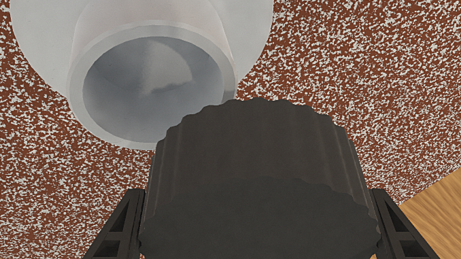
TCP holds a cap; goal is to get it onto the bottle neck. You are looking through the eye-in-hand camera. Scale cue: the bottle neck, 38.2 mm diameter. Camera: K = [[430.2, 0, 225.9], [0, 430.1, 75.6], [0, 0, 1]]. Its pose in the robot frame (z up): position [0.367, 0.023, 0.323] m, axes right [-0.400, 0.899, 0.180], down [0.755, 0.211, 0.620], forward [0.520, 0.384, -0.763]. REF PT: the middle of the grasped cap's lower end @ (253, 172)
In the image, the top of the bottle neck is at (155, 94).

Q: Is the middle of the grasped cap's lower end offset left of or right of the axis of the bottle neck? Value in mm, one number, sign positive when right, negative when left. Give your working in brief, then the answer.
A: Leading end at (253, 172), bottle neck at (155, 94)
Gap along the axis ≈ 16.2 mm
Pushed straight on, it lands at (238, 121)
Its miss has a component of 76.4 px right
Scale that way ≈ 4.25 px/mm
Offset = 76.4 / 4.25 = 18.0 mm
Answer: 18.0

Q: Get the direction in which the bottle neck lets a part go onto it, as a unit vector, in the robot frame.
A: [0.00, 0.00, -1.00]

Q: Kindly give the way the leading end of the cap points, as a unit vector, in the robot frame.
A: [-0.08, 0.16, -0.98]

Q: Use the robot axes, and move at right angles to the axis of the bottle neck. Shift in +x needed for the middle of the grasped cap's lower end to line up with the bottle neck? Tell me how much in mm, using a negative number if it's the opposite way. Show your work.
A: Move right ≈ -18.0 mm, along [-0.50, 0.87, 0.00]
Move away from the camera ≈ -13.7 mm, along [0.87, 0.50, 0.00]
x: -18.0 × -0.5 + -13.7 × 0.87 = -2.9 mm
Answer: -2.9

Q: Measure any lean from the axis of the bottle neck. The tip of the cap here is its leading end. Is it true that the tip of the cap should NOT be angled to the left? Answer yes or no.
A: no

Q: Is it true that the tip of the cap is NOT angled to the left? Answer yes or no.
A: yes

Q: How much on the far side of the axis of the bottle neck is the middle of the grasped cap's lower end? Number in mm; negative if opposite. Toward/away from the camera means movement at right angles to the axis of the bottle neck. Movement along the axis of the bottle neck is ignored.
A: 13.7

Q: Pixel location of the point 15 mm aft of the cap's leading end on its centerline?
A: (257, 235)

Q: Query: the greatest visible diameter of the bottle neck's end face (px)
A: 166 px

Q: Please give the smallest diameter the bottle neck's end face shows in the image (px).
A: 124 px

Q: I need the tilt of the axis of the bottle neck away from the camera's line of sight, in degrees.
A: 41 deg

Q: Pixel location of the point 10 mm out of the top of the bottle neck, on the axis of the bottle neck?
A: (158, 126)

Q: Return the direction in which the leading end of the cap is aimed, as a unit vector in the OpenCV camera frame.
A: [0.00, -0.63, 0.77]

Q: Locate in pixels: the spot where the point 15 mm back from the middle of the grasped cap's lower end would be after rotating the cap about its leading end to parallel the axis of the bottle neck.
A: (271, 234)
